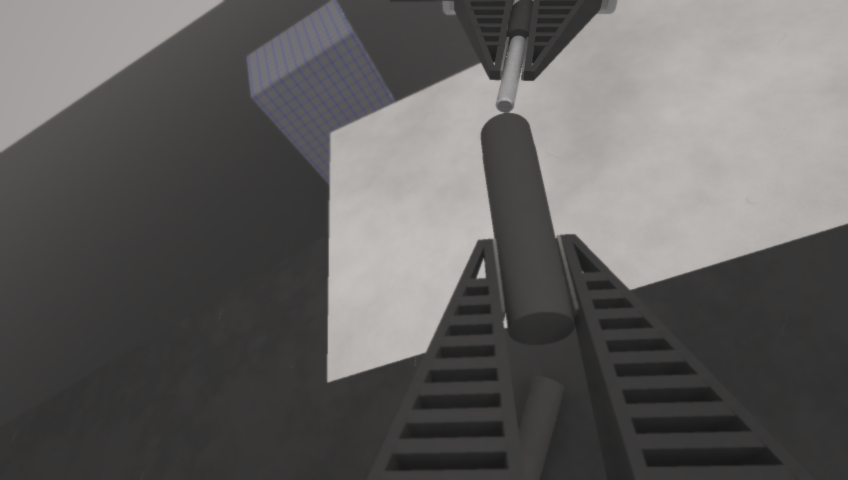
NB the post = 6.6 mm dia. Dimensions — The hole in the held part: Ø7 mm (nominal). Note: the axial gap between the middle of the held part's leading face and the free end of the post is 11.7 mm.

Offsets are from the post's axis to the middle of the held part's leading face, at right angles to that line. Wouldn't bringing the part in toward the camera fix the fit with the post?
Yes

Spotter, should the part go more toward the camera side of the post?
Yes

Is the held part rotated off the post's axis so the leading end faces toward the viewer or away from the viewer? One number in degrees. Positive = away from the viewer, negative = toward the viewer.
7

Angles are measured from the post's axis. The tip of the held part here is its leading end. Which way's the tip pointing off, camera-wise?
Away from the camera.

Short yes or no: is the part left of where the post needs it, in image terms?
No

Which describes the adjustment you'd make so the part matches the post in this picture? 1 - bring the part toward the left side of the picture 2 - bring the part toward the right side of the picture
1

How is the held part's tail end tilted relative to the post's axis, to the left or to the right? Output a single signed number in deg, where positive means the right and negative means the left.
13

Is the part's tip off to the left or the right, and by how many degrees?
The left, 13°
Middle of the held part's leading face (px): [505, 134]
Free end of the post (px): [504, 106]
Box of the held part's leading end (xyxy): [480, 112, 530, 154]
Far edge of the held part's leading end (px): [501, 154]
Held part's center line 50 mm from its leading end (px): [525, 243]
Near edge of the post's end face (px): [505, 100]
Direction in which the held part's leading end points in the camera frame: [0.01, -0.75, 0.66]
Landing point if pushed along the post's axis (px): [509, 112]
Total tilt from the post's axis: 15°
